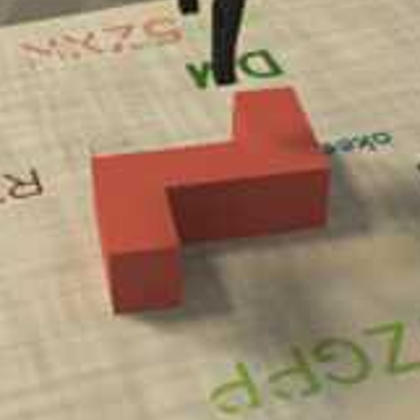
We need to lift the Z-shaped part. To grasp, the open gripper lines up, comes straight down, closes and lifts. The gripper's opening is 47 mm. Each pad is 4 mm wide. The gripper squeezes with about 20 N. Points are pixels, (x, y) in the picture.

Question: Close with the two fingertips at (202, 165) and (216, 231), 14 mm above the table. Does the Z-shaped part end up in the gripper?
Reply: Yes
